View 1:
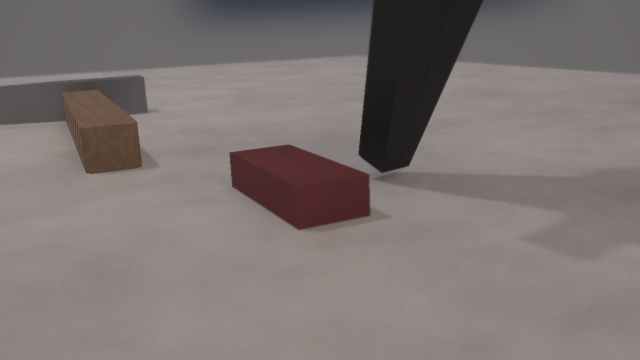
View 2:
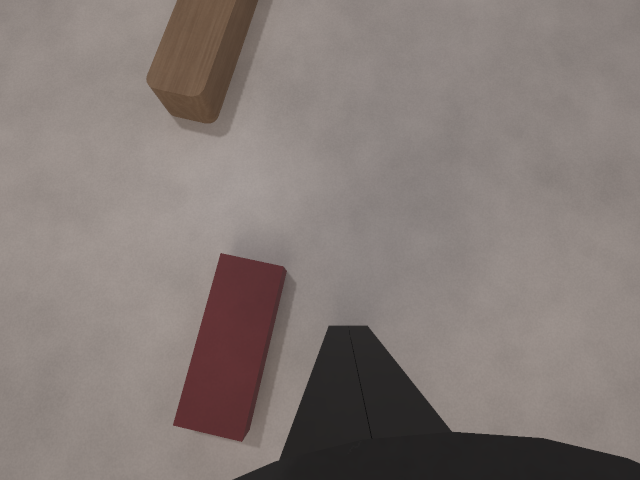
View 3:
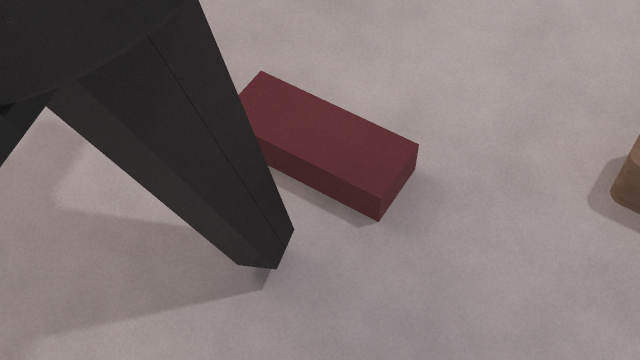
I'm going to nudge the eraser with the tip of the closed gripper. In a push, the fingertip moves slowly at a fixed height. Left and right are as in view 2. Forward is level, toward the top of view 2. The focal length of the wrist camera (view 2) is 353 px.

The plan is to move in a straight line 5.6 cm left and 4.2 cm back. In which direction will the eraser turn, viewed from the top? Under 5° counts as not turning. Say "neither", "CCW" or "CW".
CW
